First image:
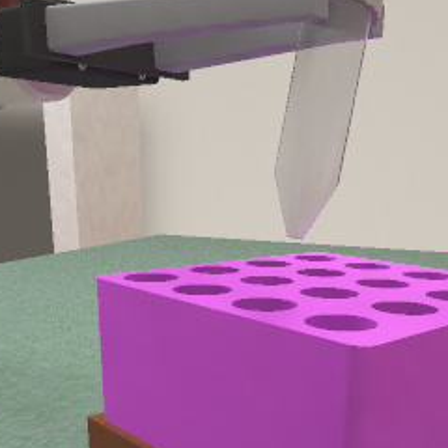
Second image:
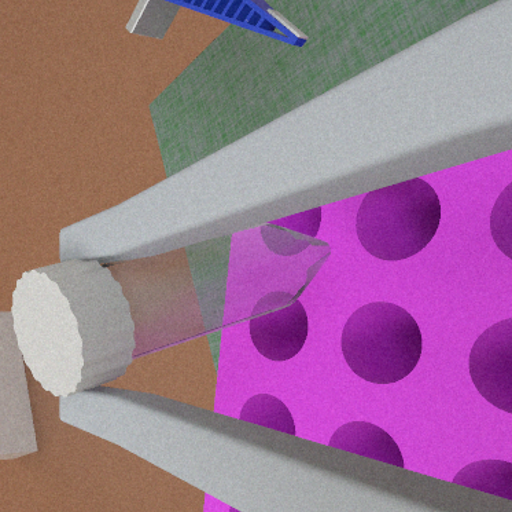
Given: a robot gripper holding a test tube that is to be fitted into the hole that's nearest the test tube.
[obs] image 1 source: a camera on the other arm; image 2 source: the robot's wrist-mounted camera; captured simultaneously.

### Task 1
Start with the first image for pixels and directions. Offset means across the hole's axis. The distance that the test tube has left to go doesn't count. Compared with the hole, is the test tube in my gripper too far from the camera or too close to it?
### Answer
It's too far from the camera.
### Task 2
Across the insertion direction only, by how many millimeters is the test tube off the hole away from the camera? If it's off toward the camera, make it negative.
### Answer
+4.3 mm
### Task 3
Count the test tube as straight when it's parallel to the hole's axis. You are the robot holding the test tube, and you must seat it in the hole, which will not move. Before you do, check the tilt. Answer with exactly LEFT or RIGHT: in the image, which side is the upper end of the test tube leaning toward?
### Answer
RIGHT
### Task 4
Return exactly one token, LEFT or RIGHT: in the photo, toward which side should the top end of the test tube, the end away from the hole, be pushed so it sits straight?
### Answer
LEFT
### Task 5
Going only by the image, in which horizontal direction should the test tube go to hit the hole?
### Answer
Leftward
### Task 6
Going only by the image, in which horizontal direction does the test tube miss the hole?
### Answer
Rightward
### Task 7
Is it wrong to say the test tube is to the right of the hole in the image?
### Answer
No
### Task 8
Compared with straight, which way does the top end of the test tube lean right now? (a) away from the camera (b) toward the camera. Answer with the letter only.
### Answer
a
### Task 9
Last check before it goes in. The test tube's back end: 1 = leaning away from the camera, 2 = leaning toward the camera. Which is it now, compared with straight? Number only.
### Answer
1
